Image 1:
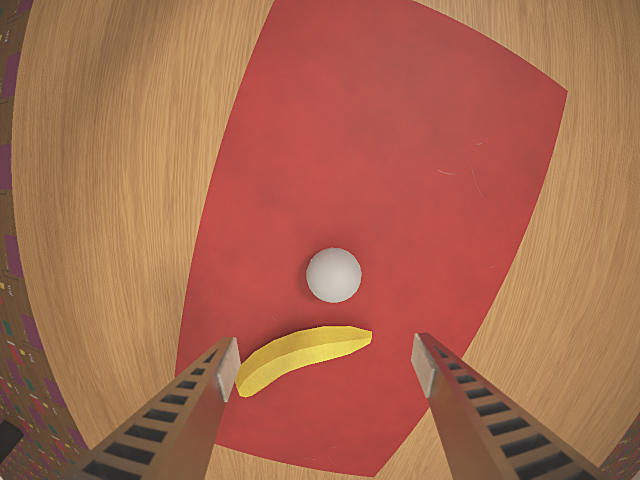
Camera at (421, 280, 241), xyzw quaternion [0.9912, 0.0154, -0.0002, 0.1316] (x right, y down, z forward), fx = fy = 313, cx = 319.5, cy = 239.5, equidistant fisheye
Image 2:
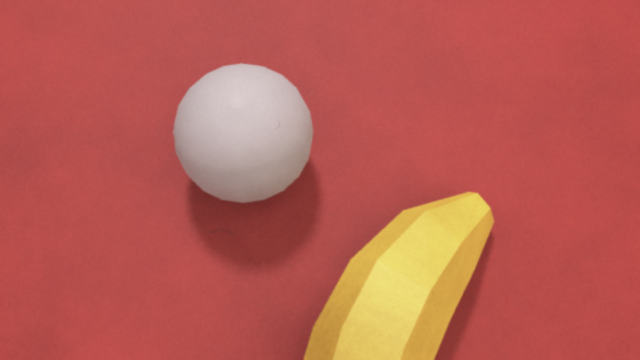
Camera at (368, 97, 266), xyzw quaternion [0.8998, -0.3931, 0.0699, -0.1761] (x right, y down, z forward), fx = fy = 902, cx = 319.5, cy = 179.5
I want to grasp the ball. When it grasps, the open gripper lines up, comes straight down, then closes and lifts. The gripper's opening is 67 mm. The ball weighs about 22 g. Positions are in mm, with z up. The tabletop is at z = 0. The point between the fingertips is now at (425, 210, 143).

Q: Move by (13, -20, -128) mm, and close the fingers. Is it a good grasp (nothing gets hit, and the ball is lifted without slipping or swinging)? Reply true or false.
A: true

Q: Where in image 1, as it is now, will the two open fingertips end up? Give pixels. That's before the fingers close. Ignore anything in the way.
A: (296, 277) and (382, 274)

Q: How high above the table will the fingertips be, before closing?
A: 15 mm
